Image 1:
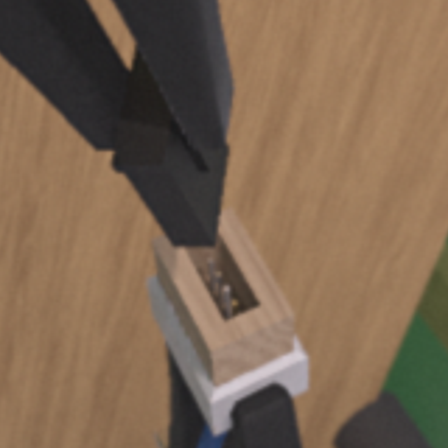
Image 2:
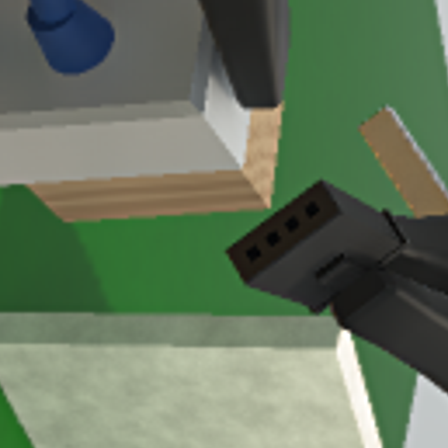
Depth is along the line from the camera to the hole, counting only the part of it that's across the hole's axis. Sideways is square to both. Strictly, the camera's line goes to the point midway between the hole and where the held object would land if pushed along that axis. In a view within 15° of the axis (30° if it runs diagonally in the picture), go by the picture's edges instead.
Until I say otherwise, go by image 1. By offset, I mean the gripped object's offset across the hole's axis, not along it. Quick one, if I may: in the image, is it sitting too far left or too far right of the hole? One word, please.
left
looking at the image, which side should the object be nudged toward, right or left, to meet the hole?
right
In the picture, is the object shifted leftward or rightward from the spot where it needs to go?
It's shifted leftward.
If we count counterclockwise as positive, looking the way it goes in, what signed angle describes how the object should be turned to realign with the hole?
33°
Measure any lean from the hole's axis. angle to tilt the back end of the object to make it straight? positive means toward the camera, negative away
-9°
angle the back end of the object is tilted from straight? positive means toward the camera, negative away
+9°
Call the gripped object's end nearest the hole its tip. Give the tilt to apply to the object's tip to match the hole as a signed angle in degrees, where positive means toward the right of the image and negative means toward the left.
-11°
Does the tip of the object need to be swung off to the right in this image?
No.
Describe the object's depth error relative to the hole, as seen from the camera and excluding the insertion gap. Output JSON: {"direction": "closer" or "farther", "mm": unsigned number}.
{"direction": "closer", "mm": 4.1}
